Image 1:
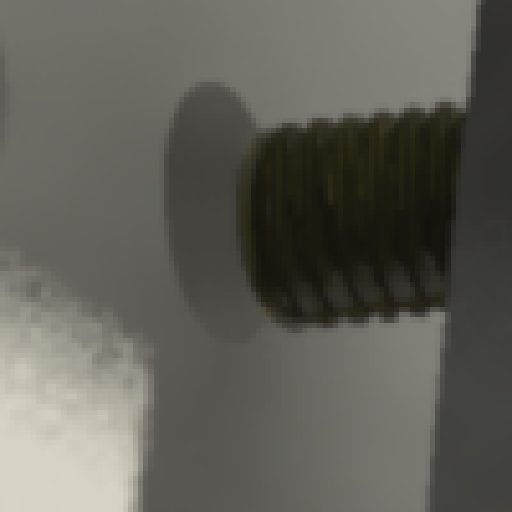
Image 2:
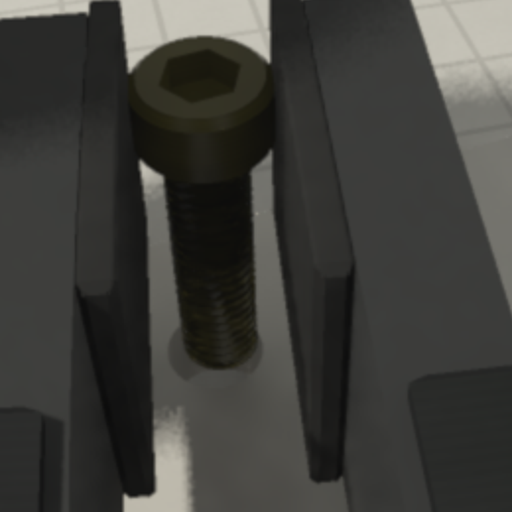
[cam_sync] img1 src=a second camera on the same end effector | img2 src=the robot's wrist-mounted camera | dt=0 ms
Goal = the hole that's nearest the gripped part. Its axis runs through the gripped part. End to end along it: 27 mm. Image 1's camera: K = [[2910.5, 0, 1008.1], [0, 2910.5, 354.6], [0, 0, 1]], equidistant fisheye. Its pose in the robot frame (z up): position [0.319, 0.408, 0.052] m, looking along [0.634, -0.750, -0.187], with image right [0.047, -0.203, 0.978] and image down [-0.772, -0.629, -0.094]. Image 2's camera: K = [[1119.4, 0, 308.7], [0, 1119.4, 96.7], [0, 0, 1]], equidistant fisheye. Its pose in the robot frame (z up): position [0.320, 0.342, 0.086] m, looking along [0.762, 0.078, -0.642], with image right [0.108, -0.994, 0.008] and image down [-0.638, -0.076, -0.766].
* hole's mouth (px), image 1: (224, 212)
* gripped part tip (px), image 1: (277, 229)
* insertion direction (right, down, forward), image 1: [-0.98, 0.09, 0.19]
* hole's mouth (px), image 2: (215, 349)
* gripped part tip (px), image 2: (220, 341)
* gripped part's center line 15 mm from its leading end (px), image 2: (209, 207)
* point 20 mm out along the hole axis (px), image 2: (199, 166)
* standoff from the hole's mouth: 2 mm
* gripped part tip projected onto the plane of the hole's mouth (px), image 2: (221, 353)
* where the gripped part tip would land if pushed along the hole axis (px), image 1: (229, 234)
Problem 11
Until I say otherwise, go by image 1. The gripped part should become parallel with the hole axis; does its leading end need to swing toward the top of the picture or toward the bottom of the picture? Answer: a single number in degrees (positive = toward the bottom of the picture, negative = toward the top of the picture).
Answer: 0
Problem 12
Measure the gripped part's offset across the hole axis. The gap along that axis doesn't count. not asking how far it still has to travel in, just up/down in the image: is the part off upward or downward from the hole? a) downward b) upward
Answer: a
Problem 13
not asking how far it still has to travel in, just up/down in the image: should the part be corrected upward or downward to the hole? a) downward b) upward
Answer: b
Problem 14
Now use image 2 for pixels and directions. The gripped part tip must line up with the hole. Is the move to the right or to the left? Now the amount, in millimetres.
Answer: 0 mm
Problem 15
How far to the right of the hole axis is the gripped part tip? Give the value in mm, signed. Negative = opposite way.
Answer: 0
